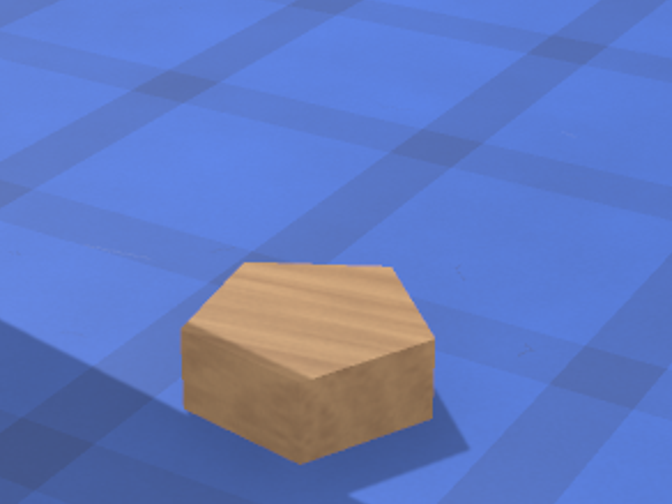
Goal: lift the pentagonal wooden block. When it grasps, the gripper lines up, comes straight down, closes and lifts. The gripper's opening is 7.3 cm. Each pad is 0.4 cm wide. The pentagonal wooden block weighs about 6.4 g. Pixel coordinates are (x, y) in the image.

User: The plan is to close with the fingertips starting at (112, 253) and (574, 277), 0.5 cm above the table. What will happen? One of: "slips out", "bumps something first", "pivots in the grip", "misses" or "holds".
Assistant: misses
